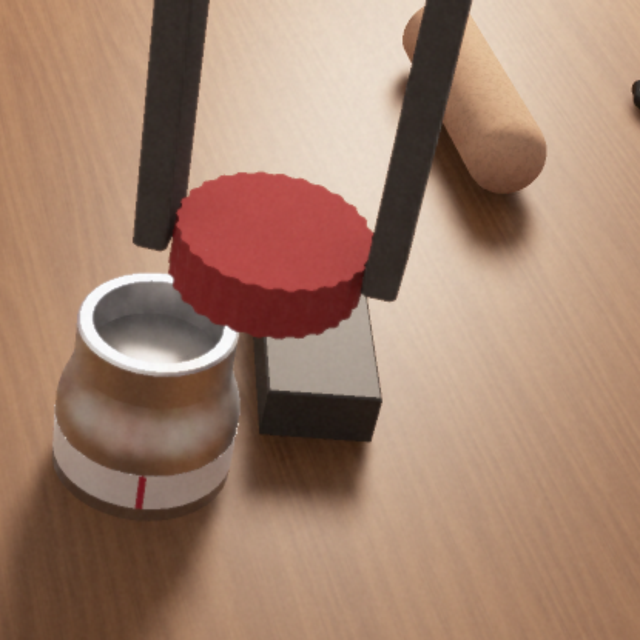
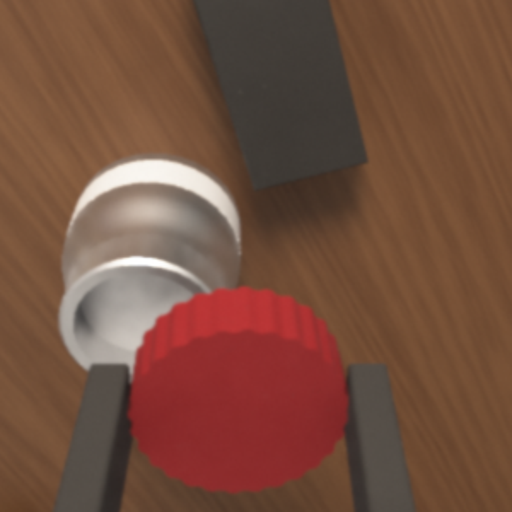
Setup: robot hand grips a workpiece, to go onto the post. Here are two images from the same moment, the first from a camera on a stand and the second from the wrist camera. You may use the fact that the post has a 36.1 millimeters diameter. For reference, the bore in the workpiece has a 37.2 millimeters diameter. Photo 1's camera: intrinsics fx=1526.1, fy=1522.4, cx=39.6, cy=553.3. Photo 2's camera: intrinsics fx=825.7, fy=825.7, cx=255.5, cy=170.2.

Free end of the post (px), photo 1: [158, 320]
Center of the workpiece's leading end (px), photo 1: [264, 276]
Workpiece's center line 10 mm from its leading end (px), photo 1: [273, 238]
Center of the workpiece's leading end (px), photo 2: [237, 370]
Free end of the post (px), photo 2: [141, 329]
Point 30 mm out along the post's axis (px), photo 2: [124, 433]
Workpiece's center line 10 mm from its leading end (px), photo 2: [239, 407]
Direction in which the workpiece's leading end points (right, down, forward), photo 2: [-0.05, -0.48, 0.88]
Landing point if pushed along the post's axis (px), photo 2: [237, 318]
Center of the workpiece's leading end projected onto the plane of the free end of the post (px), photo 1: [253, 336]
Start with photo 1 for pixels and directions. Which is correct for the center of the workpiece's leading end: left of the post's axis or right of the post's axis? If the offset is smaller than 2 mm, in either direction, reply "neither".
Right
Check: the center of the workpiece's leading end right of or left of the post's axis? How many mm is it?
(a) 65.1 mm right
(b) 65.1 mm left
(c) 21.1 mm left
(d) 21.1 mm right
d
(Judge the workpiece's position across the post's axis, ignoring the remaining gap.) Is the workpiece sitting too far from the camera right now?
No
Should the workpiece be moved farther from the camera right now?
Yes
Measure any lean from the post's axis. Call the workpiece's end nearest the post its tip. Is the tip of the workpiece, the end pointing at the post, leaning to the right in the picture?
No
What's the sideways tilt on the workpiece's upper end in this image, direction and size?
Right, 2°
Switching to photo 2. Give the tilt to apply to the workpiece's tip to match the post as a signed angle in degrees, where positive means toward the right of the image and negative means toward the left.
+2°
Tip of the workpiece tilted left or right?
Left
